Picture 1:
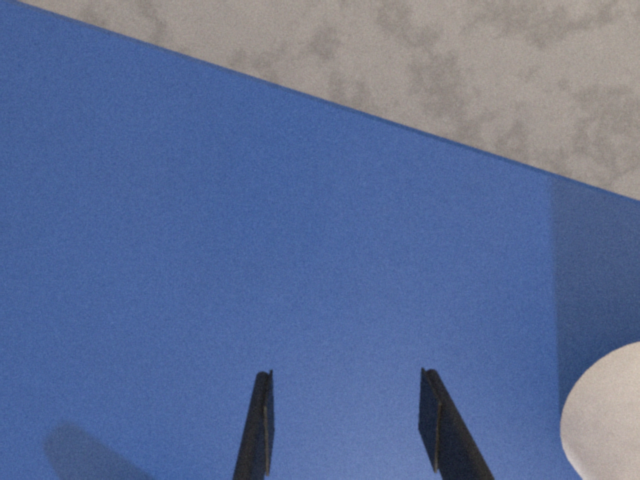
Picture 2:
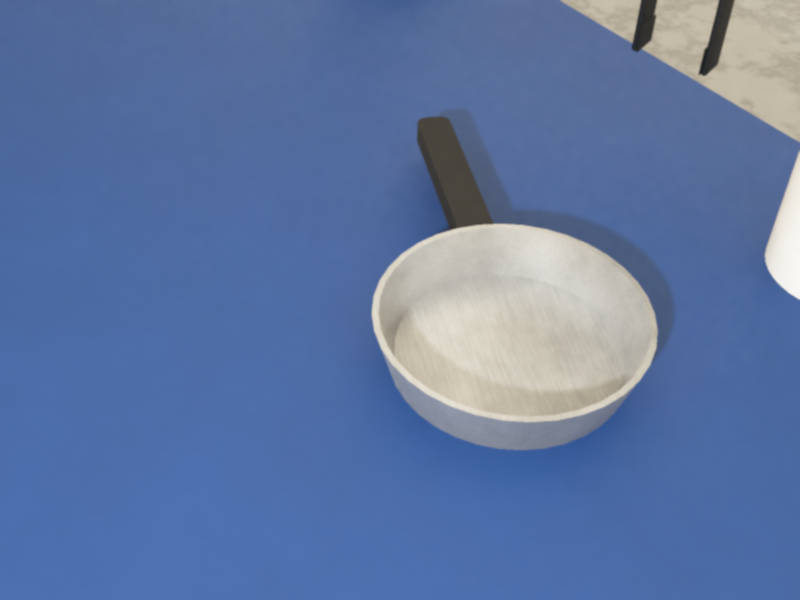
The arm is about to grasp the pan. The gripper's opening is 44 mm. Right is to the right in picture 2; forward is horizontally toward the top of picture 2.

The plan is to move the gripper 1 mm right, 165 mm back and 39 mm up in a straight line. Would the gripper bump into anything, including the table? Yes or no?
No
